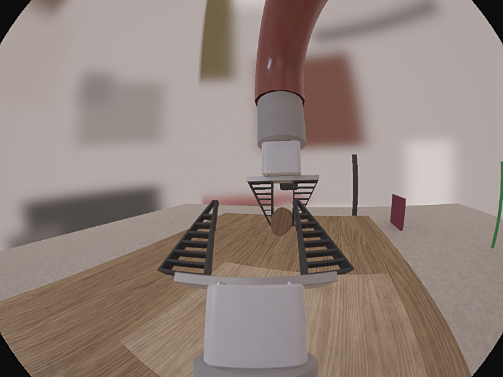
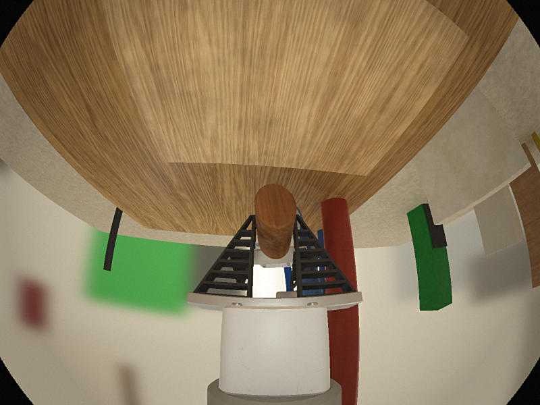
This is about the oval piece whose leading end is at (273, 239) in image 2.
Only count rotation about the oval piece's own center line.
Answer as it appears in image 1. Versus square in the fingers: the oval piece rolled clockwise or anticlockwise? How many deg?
9° clockwise
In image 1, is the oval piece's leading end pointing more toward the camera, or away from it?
toward
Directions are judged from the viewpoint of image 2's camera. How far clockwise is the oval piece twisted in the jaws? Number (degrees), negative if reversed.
-9
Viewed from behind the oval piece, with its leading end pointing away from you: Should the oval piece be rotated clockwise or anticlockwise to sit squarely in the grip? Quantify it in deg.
9° clockwise
